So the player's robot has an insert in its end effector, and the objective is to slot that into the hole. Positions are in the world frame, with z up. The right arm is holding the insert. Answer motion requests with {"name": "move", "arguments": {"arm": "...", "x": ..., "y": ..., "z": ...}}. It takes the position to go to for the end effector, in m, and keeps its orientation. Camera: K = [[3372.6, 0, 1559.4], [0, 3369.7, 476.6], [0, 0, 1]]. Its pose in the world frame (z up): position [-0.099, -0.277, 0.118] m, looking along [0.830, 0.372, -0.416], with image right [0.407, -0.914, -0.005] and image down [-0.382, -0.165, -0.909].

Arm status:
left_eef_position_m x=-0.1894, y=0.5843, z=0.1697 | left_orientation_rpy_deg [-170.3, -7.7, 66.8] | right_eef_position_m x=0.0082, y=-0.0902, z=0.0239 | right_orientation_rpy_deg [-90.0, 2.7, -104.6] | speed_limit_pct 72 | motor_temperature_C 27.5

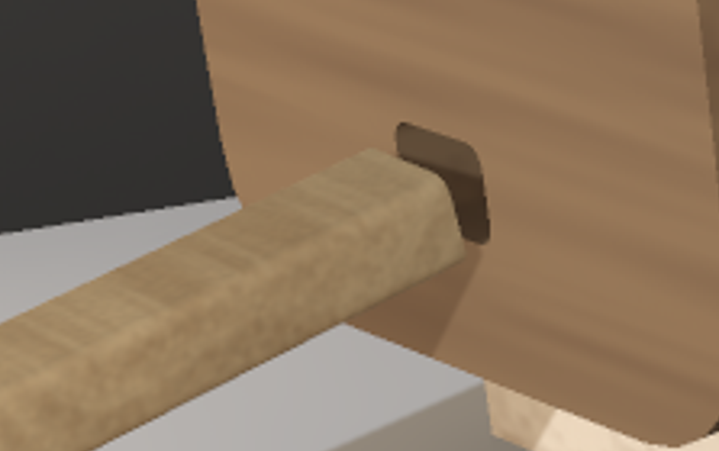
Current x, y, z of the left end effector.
x=-0.1894, y=0.5843, z=0.1697
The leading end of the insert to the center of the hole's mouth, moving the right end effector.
{"name": "move", "arguments": {"arm": "right", "x": 0.0105, "y": -0.0908, "z": 0.0249}}
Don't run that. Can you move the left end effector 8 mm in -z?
{"name": "move", "arguments": {"arm": "left", "x": -0.1894, "y": 0.5843, "z": 0.1617}}
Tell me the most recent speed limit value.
72%
